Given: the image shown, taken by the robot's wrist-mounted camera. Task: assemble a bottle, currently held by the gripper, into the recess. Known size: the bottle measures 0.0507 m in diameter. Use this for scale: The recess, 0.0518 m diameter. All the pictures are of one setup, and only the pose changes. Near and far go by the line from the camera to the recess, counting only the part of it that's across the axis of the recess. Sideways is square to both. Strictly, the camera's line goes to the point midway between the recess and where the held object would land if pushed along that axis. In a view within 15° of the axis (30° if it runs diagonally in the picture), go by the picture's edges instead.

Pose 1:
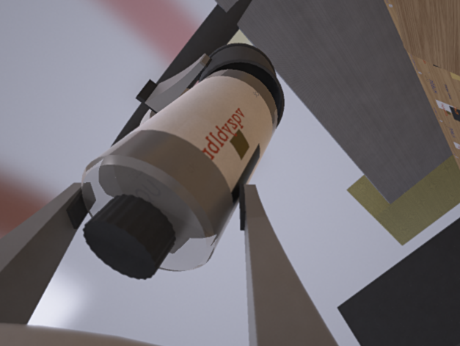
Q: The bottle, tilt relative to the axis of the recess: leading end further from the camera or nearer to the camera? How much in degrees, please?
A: nearer, 2.4 degrees
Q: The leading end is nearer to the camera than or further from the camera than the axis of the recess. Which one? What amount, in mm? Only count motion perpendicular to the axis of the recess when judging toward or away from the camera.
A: further, 1 mm
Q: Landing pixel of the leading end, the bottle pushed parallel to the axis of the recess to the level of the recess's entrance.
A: [234, 108]

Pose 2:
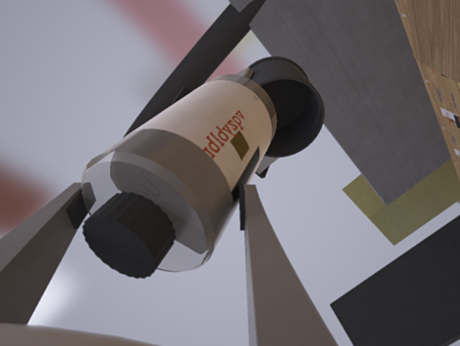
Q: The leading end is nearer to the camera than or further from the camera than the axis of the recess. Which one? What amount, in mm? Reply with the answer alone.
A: nearer, 14 mm
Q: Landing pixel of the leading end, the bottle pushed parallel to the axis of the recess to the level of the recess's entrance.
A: [234, 110]

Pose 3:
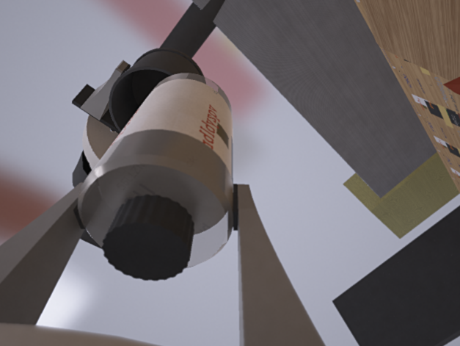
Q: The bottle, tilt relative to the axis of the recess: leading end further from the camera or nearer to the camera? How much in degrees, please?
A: 0.0 degrees
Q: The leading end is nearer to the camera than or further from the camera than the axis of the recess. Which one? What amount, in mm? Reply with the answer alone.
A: nearer, 11 mm
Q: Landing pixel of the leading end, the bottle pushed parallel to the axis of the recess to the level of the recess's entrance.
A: [191, 112]

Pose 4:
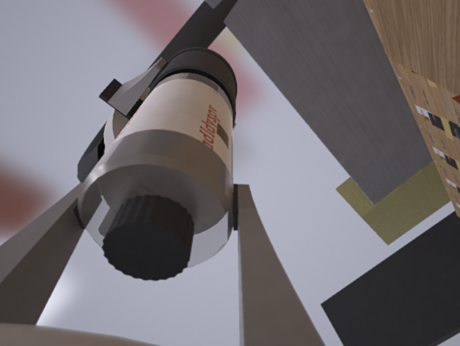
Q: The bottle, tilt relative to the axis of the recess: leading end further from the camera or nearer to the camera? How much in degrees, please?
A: 0.0 degrees
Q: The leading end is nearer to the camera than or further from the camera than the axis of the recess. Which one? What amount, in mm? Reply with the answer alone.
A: 0 mm
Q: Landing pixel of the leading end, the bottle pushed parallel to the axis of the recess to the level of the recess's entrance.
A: [191, 112]

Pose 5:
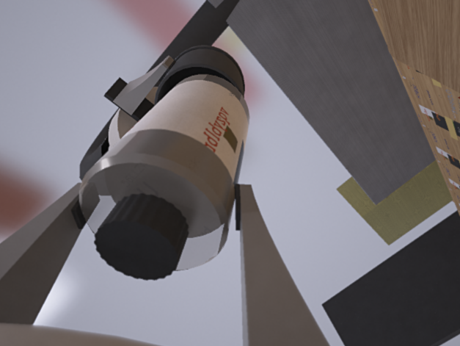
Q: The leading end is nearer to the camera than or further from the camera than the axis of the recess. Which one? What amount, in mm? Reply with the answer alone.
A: further, 1 mm
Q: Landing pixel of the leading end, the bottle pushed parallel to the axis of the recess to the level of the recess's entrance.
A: [208, 115]

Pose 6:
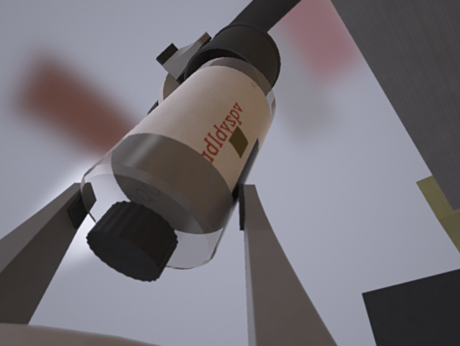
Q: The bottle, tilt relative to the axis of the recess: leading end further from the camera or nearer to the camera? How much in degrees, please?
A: 0.0 degrees
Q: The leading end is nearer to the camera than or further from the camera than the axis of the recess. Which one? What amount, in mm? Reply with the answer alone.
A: nearer, 13 mm
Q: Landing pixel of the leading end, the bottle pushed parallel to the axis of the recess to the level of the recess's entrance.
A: [244, 84]

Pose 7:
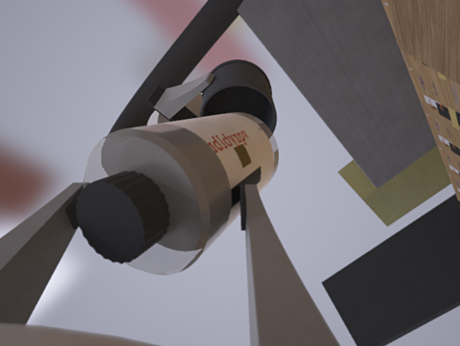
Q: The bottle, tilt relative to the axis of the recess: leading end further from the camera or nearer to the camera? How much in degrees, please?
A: further, 22.8 degrees
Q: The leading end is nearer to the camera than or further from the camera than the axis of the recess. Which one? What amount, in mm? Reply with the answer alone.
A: further, 4 mm
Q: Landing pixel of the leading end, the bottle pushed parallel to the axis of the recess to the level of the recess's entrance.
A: [238, 126]

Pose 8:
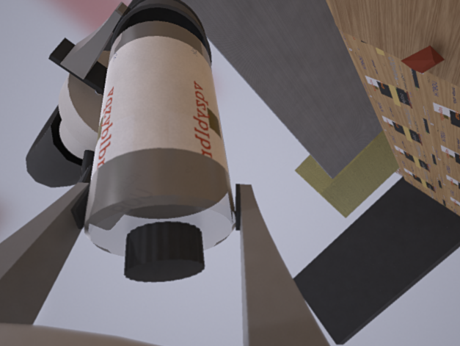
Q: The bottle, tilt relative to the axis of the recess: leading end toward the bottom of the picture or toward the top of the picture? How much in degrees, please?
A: up, 21.2 degrees
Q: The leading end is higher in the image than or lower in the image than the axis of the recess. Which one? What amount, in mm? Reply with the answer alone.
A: 0 mm
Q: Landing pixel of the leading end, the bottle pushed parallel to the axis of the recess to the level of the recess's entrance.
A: [163, 61]
